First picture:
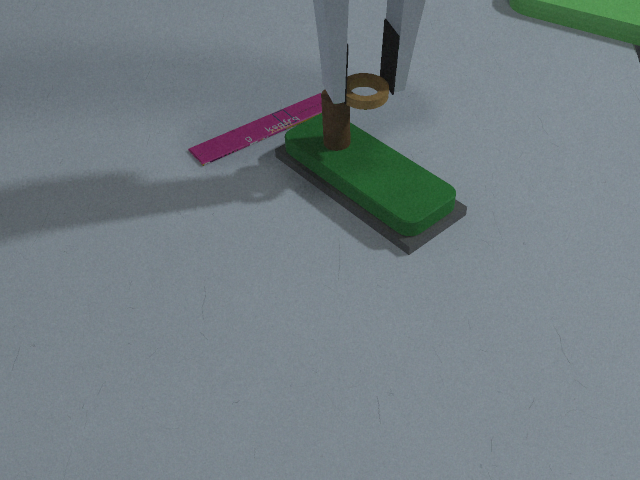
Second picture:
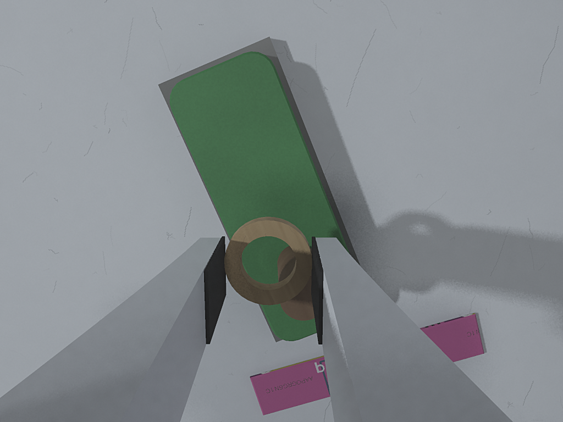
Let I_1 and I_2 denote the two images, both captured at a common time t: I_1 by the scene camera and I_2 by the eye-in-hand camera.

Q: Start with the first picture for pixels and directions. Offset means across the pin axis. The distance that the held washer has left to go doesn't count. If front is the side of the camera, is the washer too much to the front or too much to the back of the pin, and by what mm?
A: Too much to the front, 9.9 mm.

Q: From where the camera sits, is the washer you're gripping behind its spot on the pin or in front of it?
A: In front

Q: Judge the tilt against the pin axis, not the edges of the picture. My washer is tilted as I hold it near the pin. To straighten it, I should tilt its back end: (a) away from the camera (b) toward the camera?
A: a

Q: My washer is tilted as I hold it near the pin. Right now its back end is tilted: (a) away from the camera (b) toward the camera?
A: b
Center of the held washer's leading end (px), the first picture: (364, 95)
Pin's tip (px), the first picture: (335, 94)
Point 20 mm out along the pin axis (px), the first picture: (333, 57)
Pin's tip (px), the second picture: (303, 298)
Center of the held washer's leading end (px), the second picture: (268, 258)
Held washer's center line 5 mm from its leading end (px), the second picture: (268, 263)
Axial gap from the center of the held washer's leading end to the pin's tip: 5.0 mm
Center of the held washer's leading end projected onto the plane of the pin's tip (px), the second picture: (268, 252)
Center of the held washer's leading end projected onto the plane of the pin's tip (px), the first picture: (364, 104)
